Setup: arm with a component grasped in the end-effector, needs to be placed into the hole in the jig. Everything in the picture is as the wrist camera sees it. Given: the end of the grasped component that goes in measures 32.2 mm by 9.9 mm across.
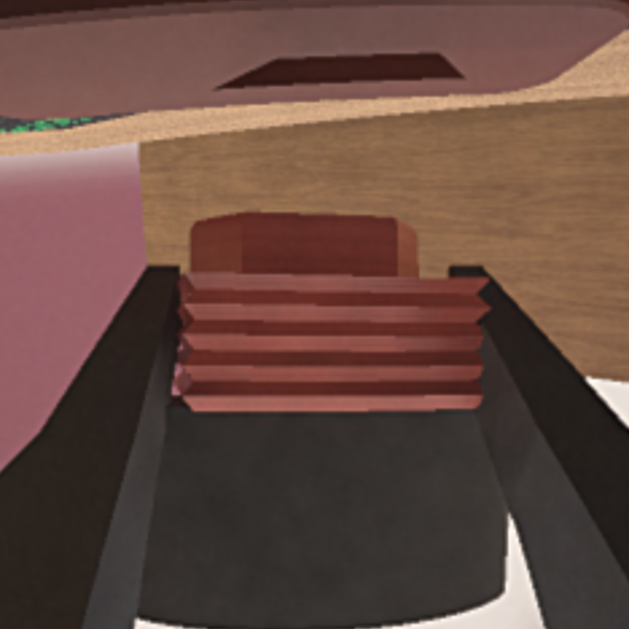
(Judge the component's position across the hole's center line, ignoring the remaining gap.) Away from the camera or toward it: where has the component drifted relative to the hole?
Toward it
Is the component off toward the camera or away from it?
toward
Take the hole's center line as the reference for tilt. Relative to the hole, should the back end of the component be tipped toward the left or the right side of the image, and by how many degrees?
Toward the right side, 5 degrees
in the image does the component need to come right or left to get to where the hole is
right
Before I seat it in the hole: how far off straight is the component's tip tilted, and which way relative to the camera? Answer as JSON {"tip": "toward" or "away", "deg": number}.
{"tip": "away", "deg": 2}
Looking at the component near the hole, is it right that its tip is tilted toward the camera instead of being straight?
No
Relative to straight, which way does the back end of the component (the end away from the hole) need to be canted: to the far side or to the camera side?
Far side
